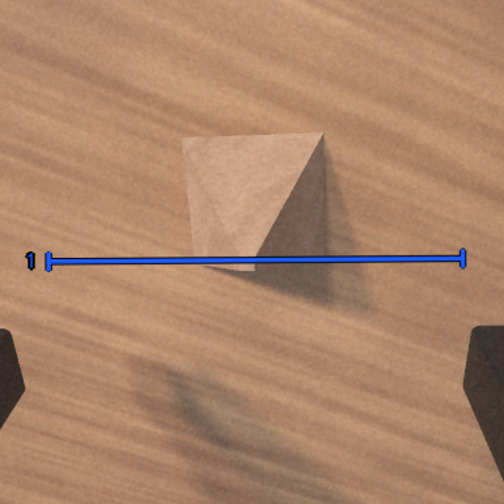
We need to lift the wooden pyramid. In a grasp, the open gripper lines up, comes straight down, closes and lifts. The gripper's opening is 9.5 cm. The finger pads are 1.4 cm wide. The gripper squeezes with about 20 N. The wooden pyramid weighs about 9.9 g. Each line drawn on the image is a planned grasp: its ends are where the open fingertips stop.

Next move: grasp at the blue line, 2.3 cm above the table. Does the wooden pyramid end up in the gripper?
Yes.
